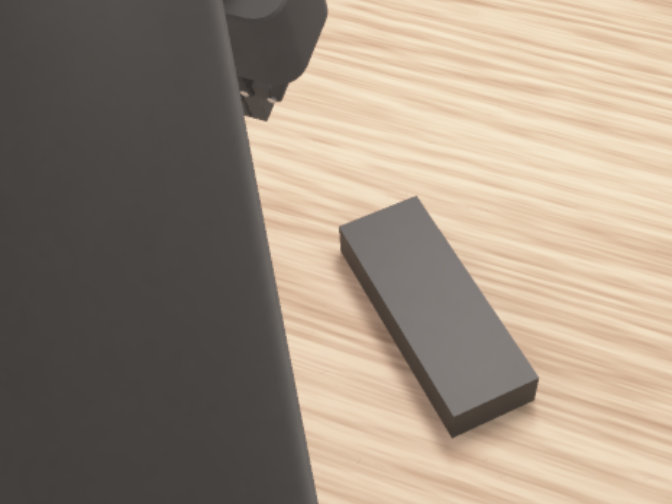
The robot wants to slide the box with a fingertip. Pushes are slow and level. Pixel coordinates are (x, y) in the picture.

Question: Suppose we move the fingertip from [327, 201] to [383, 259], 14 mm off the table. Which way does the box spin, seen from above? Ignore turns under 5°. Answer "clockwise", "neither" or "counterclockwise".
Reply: neither
